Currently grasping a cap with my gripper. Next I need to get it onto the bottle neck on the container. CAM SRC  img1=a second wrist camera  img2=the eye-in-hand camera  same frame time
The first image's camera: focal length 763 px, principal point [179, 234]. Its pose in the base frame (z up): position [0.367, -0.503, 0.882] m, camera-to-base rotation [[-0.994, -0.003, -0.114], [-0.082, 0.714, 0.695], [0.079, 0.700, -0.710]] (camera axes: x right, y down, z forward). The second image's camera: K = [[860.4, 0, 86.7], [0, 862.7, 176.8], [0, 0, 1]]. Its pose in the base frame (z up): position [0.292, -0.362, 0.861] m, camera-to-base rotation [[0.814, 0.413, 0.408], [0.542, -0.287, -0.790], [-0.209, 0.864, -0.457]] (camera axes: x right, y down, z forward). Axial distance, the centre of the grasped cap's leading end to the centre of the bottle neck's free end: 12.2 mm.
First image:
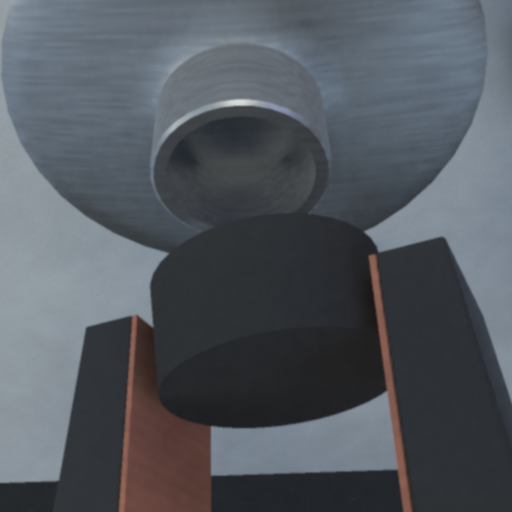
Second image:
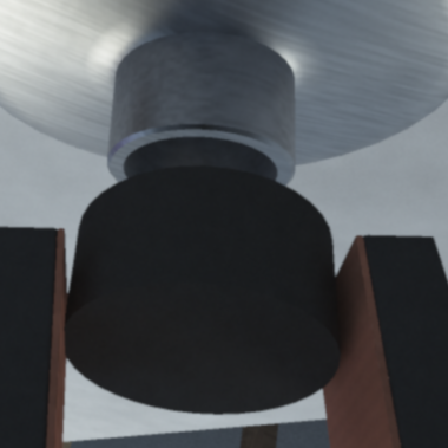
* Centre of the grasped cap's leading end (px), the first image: [263, 278]
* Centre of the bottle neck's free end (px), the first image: [240, 177]
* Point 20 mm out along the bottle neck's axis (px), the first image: [242, 294]
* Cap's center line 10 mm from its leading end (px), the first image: [276, 351]
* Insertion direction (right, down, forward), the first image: [0.04, -0.71, 0.70]
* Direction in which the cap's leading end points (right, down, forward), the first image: [-0.09, -0.83, 0.55]
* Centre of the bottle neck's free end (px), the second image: [199, 172]
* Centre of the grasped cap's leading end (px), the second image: [202, 244]
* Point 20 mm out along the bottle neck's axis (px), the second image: [191, 326]
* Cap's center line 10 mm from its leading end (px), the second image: [199, 321]
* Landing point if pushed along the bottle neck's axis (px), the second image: [207, 148]
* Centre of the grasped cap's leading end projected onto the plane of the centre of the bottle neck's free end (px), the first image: [260, 211]

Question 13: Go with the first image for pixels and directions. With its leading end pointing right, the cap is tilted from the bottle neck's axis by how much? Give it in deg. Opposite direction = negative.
-6.6

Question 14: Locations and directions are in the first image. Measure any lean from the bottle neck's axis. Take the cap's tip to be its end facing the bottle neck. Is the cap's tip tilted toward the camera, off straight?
Yes.

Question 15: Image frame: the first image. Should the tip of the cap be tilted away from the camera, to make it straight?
Yes

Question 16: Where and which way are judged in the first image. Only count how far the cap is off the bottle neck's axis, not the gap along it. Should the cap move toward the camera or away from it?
toward

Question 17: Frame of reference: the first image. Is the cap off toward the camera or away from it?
away

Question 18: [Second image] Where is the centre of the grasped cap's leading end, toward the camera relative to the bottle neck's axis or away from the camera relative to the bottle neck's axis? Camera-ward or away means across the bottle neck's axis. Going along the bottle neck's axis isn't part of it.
Toward

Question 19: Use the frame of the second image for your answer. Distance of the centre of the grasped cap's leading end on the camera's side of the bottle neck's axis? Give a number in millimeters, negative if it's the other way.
6.7
